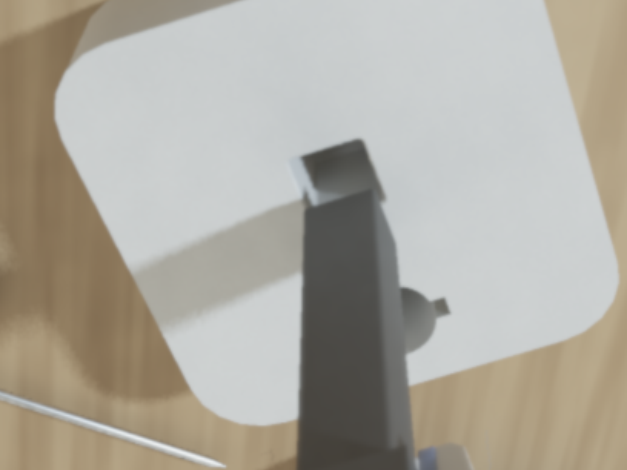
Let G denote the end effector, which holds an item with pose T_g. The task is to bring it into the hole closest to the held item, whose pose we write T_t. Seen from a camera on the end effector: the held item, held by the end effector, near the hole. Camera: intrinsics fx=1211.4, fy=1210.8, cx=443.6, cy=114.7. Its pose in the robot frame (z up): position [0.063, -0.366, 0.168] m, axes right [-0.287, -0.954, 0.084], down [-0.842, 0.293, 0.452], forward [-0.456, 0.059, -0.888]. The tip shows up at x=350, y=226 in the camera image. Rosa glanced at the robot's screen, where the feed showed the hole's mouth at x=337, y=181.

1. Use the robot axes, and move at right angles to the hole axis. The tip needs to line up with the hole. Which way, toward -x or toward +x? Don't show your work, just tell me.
+x
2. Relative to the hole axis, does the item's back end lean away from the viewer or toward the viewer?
Away
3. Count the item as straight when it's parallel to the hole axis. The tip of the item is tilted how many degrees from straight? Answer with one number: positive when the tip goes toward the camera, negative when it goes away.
+2°
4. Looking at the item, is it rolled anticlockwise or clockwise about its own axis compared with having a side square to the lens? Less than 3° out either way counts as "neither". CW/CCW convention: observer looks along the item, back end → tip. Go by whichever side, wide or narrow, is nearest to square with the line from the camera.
Anticlockwise
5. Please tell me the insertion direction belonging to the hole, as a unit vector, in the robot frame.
[0.00, 0.00, -1.00]
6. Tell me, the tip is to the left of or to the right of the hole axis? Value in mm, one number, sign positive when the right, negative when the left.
1.8
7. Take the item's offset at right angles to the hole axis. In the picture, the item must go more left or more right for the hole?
More left
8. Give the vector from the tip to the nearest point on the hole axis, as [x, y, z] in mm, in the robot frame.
[5.6, 0.1, 0.0]
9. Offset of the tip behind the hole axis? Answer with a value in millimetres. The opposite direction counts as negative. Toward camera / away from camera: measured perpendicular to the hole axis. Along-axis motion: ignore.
5.3
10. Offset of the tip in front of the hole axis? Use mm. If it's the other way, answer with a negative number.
-5.3
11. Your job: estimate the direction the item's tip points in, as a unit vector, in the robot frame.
[0.03, -0.01, -1.00]
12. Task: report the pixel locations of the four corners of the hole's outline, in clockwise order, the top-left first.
x=286, y=161, x=361, y=138, x=385, y=202, x=313, y=224
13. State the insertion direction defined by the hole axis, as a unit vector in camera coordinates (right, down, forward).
[-0.08, -0.45, 0.89]
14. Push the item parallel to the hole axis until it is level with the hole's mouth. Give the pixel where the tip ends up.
x=350, y=213
